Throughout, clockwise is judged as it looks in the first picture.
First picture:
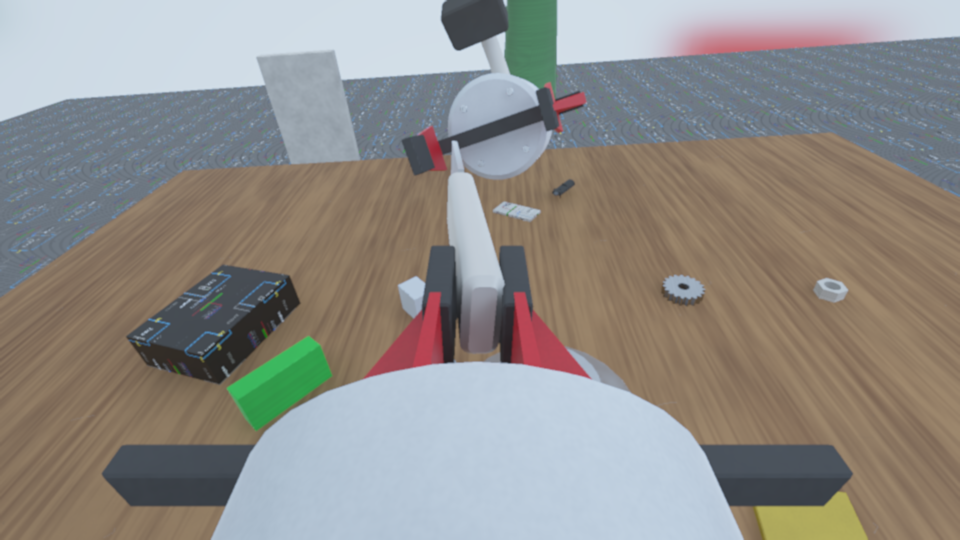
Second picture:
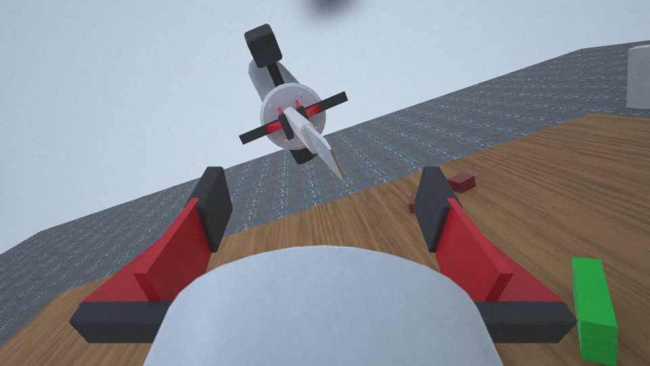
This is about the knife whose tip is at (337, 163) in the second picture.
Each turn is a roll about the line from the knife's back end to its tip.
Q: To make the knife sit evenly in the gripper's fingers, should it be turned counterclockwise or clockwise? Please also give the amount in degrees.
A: 4° counterclockwise

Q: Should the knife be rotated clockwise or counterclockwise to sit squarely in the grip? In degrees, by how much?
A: 4° counterclockwise
